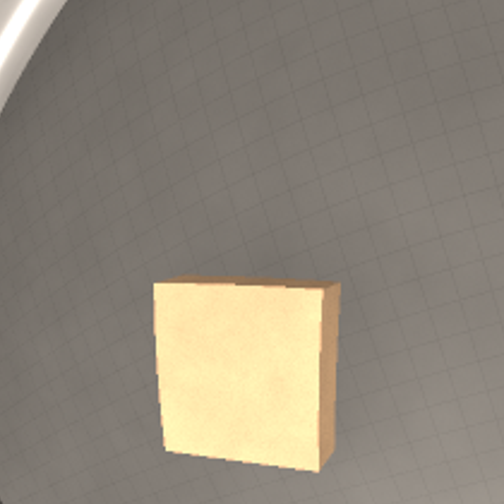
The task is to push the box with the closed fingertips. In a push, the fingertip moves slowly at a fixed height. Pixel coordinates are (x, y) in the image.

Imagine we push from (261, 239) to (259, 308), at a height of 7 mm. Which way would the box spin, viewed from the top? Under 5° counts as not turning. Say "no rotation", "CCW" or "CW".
no rotation
